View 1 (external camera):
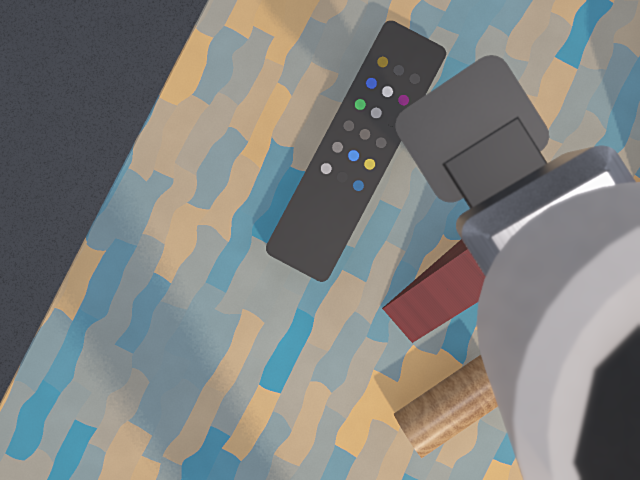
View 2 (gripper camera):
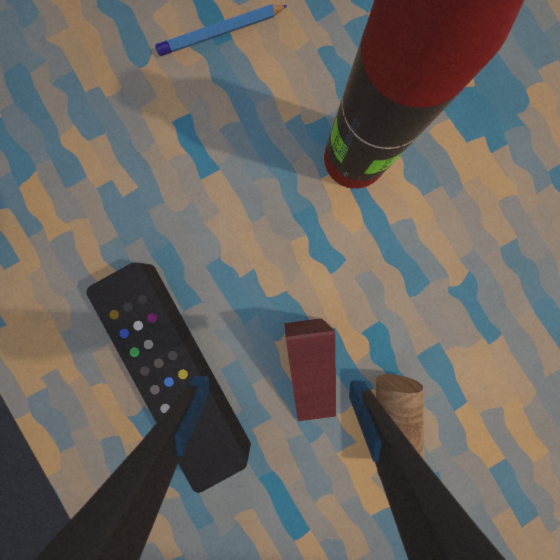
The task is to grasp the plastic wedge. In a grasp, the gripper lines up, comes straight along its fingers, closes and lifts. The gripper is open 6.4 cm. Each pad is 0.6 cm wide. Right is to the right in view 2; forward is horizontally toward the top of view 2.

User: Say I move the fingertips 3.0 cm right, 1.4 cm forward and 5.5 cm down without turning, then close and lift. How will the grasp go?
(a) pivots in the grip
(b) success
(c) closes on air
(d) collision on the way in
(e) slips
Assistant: b

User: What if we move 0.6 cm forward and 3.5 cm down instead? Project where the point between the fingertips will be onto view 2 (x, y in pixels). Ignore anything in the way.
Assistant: (280, 349)

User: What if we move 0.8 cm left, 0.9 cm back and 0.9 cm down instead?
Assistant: (263, 395)
